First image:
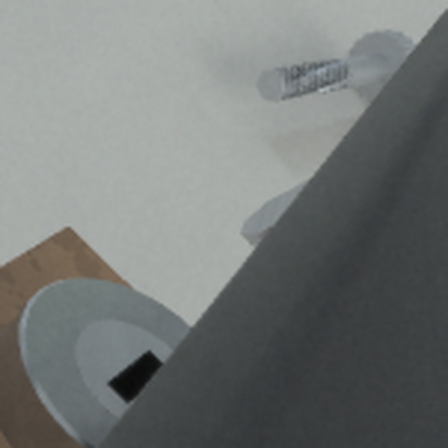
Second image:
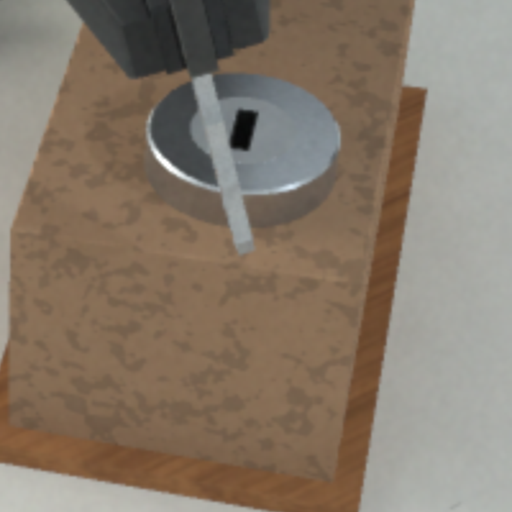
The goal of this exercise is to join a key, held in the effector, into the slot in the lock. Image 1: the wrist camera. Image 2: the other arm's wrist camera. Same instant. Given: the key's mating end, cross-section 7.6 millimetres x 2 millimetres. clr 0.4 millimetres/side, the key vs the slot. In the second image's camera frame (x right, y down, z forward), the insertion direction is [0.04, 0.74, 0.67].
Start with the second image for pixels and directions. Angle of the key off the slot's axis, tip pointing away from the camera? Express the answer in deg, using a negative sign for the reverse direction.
0
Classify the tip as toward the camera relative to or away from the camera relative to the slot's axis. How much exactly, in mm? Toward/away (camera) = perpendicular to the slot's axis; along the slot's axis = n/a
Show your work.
The second image: tip at [244, 247], slot at [243, 130]
The first image: tip at [248, 233], slot at [138, 376]
Let g be the gap along the axis, d the offset away from the second image's camera, and s the offset to the right in the second image
s ≈ 1.6 mm
In the second image it looks -14.0 mm out along the axis: 0.78 g + 0.63 d = -14.0
In the first image it looks 18.5 mm out along the axis: 0.82 g - 0.58 d = 18.5
Solving: g = 3.6 mm, d = -26.7 mm
Answer: Toward, 26.7 mm
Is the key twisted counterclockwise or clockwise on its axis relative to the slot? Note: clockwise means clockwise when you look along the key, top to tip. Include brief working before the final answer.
Across its tip, its midline runs from [236, 249] to [253, 244]
Matched to the slot, that would run from [236, 247] to [253, 246]
So it's rolled about 21° counterclockwise
Answer: Counterclockwise
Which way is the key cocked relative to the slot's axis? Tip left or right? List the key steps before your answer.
Tip at [244, 247]
30 mm back along its center line: [194, 48]
If it were straight, that would be at [264, 47]
The difference has a component of 70.2 px left
At about 9.05 px/mm, that's 70.2 / 9.05 = 7.8 mm
Its top leans asin(7.8 / 30) = 15° that way, so its tip points right
Answer: Right
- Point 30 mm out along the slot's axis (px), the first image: [330, 164]
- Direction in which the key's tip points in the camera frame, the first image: [-0.81, 0.50, 0.29]
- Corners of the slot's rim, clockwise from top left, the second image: [237, 108], [259, 111], [249, 151], [227, 148]
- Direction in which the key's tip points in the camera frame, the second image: [0.29, 0.74, 0.60]
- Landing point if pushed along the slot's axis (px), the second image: [242, 269]
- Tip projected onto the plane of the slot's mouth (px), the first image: [228, 256]
